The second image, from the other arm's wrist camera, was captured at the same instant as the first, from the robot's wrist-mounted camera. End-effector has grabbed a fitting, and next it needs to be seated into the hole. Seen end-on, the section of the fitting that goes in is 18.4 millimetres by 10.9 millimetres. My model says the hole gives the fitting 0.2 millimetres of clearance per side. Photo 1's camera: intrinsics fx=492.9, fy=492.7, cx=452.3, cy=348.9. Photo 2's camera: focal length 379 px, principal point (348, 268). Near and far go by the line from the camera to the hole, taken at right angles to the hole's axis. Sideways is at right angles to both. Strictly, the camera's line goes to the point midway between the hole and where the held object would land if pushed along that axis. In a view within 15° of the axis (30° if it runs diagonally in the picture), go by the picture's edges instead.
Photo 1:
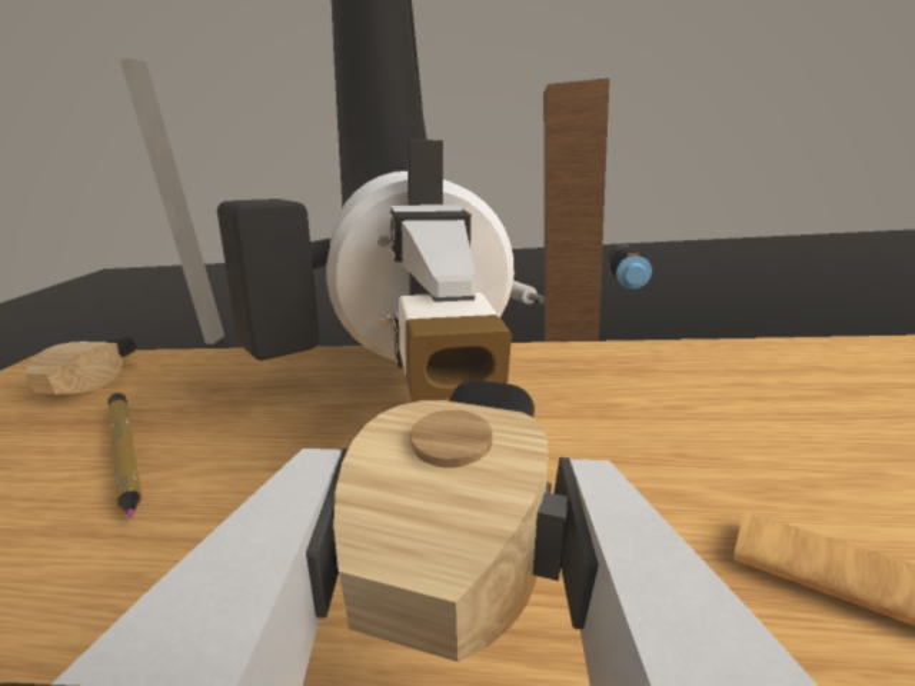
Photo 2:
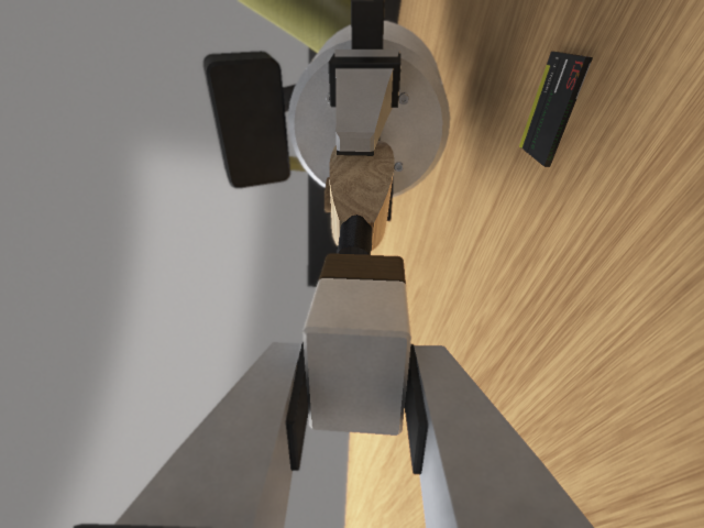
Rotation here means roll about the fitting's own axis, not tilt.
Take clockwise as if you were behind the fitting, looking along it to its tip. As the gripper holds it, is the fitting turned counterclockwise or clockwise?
Counterclockwise
